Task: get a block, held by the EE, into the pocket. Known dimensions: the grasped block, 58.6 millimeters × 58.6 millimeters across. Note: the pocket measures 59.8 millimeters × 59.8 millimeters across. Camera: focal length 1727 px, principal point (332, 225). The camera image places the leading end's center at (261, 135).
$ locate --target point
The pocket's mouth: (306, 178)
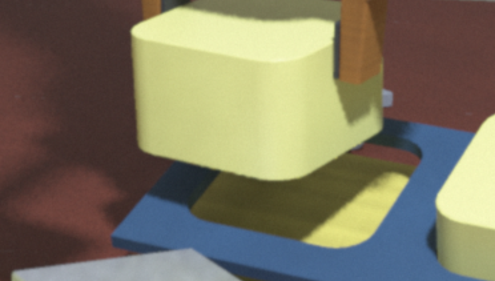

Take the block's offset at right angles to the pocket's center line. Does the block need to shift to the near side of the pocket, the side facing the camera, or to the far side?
near
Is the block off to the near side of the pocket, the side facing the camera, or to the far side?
far
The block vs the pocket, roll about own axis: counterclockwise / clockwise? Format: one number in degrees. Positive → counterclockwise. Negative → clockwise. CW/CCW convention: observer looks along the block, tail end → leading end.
-9
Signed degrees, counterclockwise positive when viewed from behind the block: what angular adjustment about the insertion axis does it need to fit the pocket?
+9
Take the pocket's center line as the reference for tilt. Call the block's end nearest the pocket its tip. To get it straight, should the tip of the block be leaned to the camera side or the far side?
Lean it 12° to the far side.
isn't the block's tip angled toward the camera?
yes
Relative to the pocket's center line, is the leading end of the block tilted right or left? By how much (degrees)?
3 degrees left
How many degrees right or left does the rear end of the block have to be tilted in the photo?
3° left.
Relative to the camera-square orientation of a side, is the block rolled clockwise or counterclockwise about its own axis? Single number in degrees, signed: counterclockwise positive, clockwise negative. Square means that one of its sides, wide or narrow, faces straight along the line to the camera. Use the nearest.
-35
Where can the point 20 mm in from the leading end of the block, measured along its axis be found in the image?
(259, 72)
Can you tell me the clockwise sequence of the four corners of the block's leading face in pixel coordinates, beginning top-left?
(123, 148), (238, 91), (395, 123), (288, 186)
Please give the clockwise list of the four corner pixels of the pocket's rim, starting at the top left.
(259, 111), (433, 143), (359, 253), (174, 214)
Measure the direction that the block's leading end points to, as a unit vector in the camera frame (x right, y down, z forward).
[0.02, 0.92, 0.40]
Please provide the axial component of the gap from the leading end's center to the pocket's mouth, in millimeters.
14.8
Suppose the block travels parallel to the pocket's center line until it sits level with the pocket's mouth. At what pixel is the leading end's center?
(265, 176)
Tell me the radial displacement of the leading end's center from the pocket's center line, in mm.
12.6
